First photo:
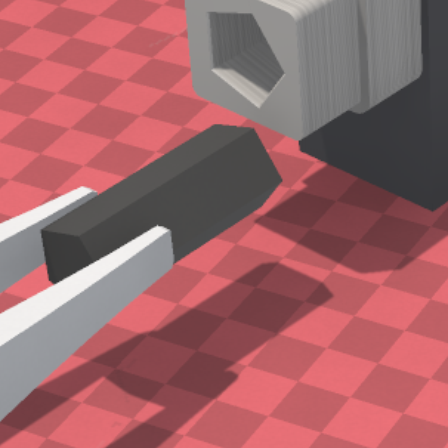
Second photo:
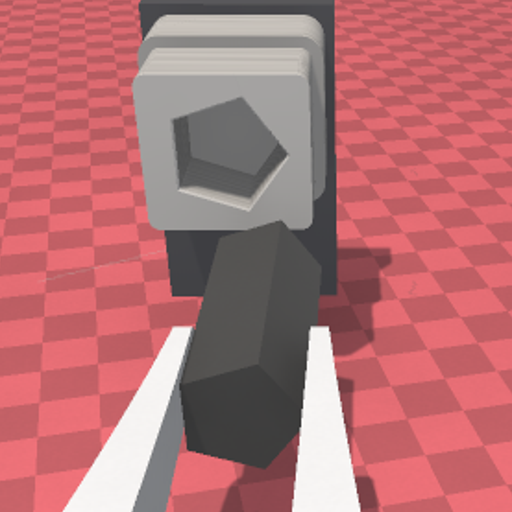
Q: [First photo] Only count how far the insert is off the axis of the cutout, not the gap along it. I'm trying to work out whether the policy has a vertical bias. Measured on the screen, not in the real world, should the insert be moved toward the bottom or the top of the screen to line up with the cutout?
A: Top

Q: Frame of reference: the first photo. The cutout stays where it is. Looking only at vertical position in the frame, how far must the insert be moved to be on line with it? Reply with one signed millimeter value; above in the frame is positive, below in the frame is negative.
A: +17 mm

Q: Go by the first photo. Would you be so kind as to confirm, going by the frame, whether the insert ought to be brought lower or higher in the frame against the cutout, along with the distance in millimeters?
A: Higher, 17 mm

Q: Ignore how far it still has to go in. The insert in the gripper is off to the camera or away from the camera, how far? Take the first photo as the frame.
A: Away from the camera, 6 mm.

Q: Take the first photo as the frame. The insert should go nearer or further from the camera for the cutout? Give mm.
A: Nearer, 6 mm.

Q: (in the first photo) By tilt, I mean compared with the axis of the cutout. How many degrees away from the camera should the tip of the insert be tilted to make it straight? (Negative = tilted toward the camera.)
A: 2°

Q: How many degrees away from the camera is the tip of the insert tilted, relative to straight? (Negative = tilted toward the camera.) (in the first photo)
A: -2°

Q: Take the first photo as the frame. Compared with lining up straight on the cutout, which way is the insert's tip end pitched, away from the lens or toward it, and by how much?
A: Toward the lens, 2°
